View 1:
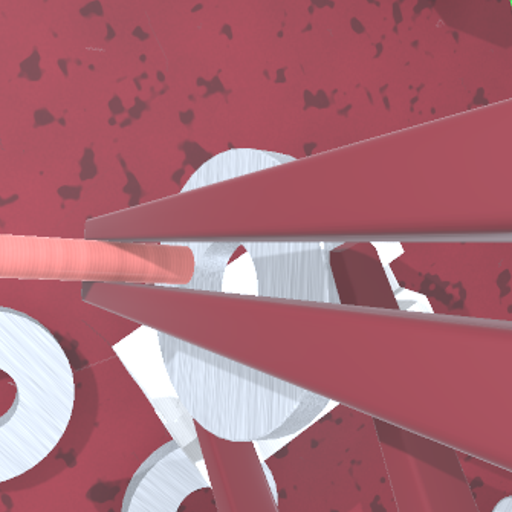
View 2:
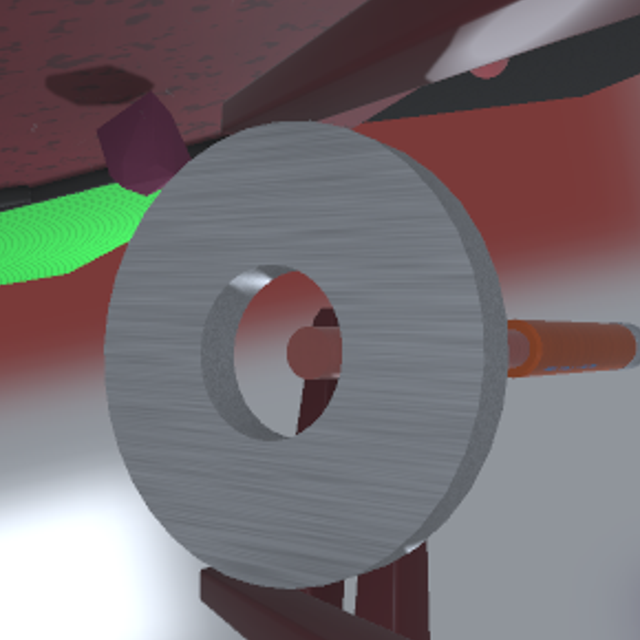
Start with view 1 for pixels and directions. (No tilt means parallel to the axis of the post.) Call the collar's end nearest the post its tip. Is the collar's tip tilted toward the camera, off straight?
Yes.
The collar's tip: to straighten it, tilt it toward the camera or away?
Away, by 2°.
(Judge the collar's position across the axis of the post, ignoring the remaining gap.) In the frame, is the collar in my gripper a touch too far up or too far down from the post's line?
down
